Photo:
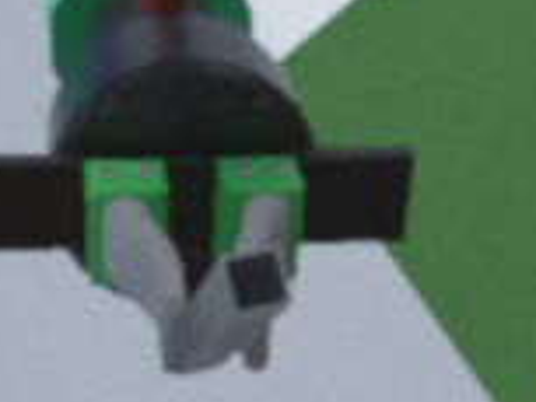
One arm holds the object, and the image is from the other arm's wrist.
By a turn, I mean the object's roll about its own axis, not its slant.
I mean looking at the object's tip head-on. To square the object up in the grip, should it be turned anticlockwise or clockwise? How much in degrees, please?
12° clockwise
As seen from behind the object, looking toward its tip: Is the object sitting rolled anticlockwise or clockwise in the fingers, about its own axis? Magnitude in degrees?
12° clockwise
